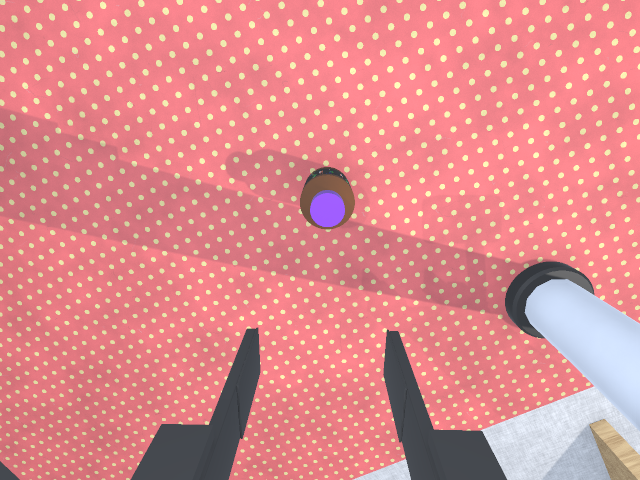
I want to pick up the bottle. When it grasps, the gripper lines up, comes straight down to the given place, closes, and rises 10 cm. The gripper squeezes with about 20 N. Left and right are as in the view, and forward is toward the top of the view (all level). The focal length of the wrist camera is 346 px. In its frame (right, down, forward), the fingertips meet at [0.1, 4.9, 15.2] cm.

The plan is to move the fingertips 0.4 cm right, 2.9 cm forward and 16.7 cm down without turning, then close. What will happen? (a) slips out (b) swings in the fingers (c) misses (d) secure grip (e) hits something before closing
d

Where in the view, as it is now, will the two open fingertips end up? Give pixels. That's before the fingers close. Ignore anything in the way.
[297, 205] and [360, 206]
